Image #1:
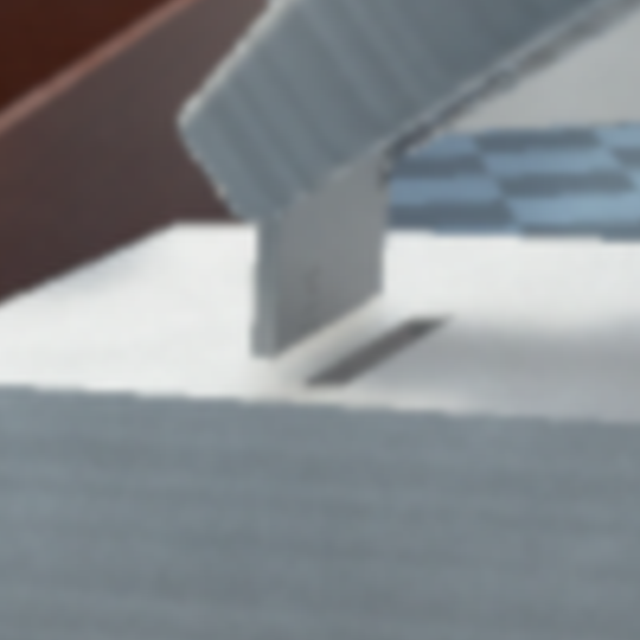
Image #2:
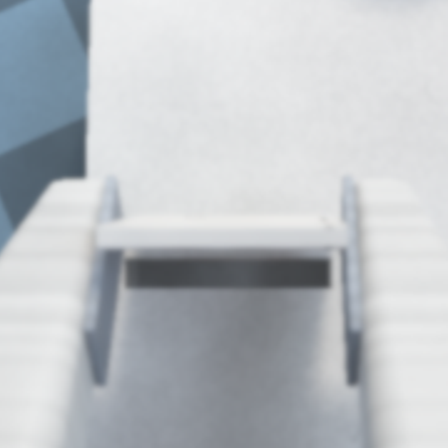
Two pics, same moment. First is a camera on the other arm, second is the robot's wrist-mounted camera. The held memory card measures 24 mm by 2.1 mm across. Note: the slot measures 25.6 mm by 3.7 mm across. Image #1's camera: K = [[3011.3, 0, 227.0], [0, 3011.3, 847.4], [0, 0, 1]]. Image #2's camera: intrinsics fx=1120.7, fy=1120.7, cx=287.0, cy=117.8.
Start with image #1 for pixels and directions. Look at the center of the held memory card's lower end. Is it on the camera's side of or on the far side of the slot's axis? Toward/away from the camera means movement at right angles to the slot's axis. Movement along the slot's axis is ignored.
far side
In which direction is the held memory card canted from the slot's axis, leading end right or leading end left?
left
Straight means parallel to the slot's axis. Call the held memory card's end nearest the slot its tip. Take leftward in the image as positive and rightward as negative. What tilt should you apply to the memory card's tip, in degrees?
-5°
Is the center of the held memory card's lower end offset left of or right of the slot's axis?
left
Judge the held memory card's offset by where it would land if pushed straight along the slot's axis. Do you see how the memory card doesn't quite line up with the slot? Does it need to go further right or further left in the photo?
It needs to go further right.
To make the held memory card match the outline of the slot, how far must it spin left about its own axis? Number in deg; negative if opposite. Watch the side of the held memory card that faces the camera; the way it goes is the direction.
0
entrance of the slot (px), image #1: (379, 350)
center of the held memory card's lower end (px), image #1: (318, 326)
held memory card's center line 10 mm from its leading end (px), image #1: (325, 207)
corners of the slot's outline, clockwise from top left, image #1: (298, 385), (413, 315), (453, 317), (342, 387)
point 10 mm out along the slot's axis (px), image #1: (376, 228)
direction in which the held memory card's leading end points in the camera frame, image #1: [-0.05, 0.91, 0.42]
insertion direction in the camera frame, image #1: [0.05, 0.92, 0.38]
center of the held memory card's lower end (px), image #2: (238, 224)
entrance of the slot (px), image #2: (228, 272)
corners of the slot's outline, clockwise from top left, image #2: (125, 257), (331, 257), (332, 288), (124, 288)
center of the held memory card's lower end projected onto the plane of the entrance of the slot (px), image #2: (238, 225)
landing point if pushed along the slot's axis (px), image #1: (318, 343)
